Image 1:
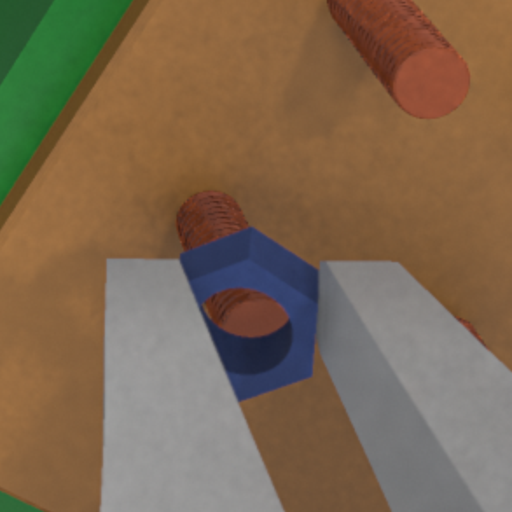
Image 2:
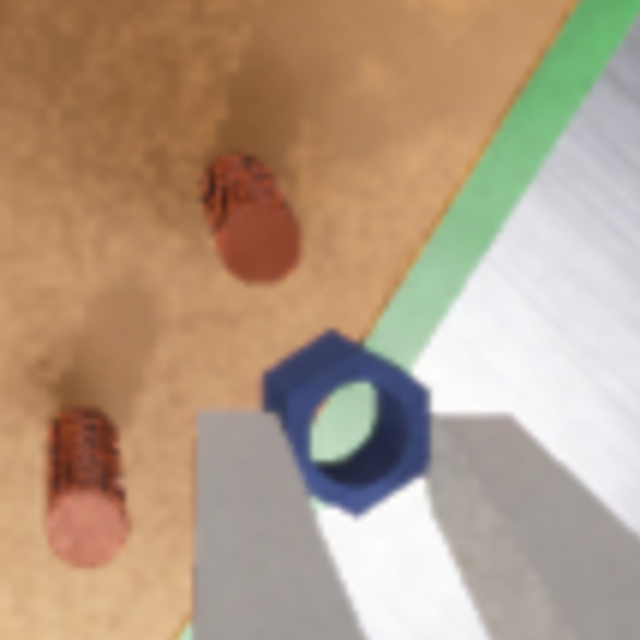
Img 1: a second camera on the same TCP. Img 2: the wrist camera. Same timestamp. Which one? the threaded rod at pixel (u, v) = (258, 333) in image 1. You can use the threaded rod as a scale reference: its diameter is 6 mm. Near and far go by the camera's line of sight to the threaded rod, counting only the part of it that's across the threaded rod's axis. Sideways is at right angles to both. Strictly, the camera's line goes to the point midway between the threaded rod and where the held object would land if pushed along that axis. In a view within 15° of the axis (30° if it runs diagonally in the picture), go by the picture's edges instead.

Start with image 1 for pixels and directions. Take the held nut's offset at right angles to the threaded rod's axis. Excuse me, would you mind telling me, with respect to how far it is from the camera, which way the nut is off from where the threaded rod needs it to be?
Too near the camera

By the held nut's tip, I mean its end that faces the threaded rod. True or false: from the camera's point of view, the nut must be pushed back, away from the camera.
True

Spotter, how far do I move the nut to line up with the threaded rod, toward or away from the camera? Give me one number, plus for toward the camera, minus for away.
-9 mm

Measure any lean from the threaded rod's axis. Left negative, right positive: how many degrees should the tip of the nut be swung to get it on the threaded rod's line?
-14.3°

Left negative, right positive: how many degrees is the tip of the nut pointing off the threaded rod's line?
14.3°
